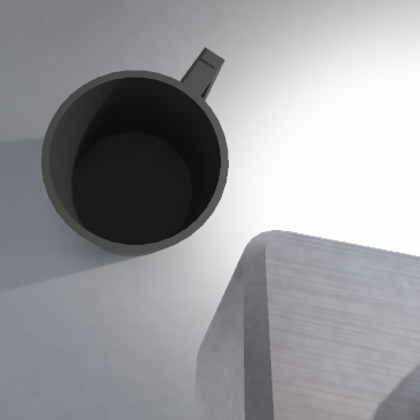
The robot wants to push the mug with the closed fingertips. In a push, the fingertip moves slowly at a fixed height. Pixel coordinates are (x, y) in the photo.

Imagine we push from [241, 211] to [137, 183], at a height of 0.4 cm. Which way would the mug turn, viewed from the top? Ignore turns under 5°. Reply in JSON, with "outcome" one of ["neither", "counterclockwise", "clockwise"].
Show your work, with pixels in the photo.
In the photo, it goes mostly left.
The center of mass is at [139, 170]. Projected to the push's height, it's at [137, 182].
The push's line passes through the center of mass.
Pushing left, through the center of mass, slides it with almost no turn.
Answer: {"outcome": "neither"}
